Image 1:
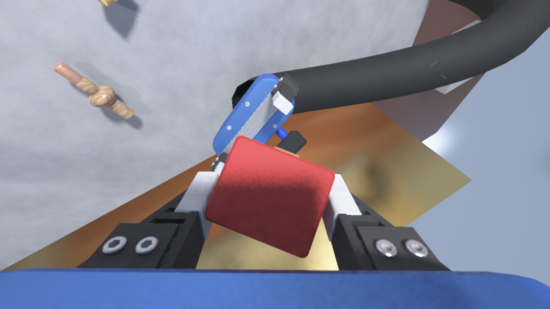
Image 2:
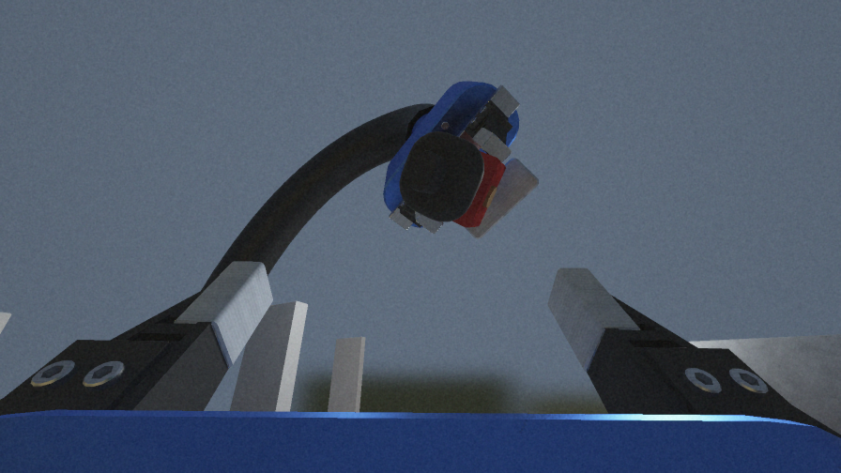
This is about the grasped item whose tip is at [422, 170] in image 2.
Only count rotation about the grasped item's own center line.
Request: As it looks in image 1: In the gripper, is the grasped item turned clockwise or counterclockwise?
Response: clockwise
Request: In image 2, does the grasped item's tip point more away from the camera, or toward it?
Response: toward
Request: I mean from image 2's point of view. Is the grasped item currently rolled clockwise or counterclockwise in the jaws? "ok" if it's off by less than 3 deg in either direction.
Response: counterclockwise
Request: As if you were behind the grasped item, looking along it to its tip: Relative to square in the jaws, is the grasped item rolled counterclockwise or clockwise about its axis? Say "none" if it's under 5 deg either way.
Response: clockwise
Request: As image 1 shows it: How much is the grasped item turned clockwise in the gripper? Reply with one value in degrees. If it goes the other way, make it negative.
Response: +20
